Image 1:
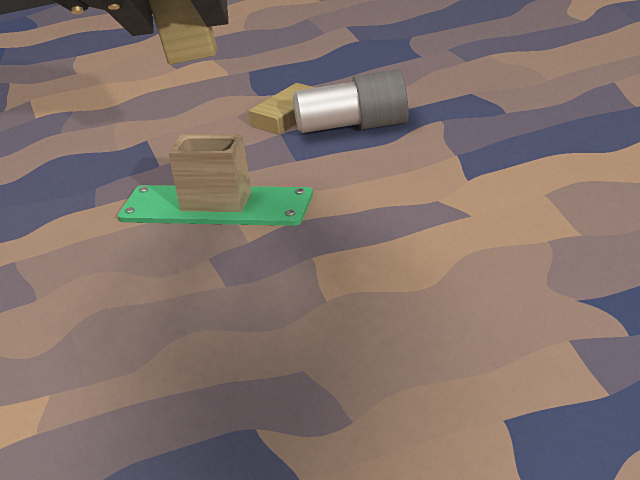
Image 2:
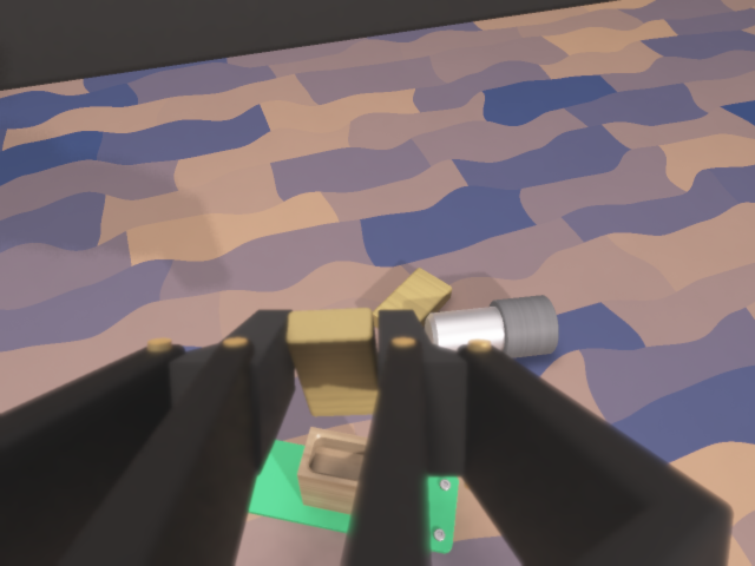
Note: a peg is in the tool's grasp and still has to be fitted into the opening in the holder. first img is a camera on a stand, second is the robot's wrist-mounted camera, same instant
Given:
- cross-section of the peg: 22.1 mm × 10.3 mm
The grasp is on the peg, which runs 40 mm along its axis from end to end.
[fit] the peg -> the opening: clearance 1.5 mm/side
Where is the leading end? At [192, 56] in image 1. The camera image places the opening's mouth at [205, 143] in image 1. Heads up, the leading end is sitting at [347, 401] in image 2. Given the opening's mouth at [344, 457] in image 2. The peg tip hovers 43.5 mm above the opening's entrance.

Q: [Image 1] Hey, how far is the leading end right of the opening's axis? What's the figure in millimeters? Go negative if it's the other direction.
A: 1.3
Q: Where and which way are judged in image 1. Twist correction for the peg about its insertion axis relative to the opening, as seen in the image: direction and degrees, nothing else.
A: clockwise 11°
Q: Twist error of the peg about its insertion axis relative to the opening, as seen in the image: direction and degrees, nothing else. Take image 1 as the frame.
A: counterclockwise 11°
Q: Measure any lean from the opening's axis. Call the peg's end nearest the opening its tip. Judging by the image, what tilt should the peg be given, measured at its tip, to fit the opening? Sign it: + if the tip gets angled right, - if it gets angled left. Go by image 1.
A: -6°
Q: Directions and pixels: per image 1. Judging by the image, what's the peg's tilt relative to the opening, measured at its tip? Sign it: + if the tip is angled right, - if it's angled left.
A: 6°
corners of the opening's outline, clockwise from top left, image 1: [184, 136], [235, 136], [227, 150], [175, 150]
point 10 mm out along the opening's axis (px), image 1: [202, 124]
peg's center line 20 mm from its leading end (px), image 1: [180, 14]
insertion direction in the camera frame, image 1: [0.11, 0.85, 0.52]
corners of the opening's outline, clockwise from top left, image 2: [315, 434], [381, 447], [375, 482], [306, 468]
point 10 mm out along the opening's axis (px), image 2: [344, 446]
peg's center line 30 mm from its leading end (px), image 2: [334, 345]
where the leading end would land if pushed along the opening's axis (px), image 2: [348, 458]
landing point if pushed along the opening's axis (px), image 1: [208, 143]
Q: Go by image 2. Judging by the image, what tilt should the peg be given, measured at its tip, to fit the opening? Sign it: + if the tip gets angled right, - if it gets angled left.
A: -6°
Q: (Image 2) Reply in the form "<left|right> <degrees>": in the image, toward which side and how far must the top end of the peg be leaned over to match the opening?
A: right 6
